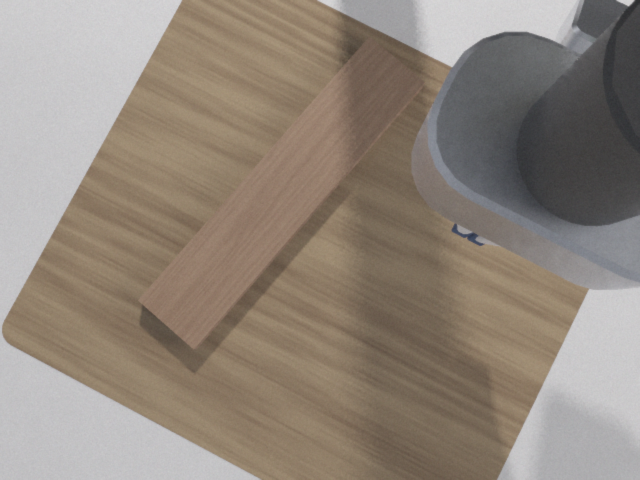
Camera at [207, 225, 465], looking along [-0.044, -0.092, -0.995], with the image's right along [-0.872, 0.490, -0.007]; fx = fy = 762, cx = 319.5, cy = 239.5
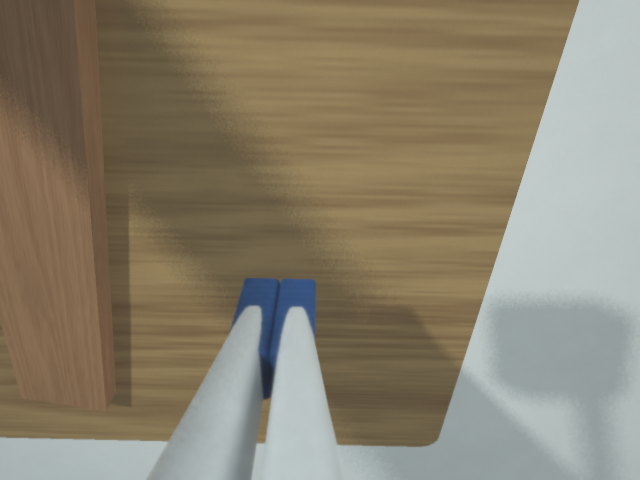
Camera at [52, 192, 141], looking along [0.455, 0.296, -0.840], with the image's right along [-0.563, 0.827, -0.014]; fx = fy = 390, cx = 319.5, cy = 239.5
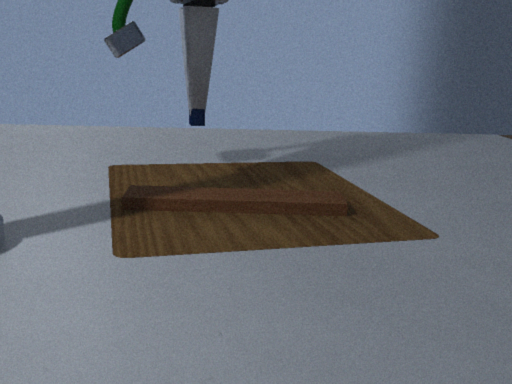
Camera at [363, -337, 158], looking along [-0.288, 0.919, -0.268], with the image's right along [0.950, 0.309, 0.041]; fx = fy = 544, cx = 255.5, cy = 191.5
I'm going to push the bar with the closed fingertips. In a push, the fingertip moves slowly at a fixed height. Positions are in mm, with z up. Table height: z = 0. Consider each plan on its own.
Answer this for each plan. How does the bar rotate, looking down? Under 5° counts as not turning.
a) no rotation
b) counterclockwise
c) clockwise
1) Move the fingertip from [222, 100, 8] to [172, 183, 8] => b
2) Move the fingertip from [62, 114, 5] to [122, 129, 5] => a
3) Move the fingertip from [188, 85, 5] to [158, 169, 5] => c
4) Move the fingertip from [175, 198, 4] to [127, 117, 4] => b
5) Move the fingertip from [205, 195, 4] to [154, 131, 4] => b
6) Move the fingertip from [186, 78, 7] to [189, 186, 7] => c
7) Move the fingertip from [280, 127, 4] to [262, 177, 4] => b
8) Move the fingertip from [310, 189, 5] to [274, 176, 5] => a
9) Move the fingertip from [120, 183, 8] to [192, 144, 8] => b
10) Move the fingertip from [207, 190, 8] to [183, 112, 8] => c
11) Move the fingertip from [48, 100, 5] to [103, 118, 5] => a
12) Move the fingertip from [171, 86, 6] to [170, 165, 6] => c
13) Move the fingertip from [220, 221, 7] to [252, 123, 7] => c
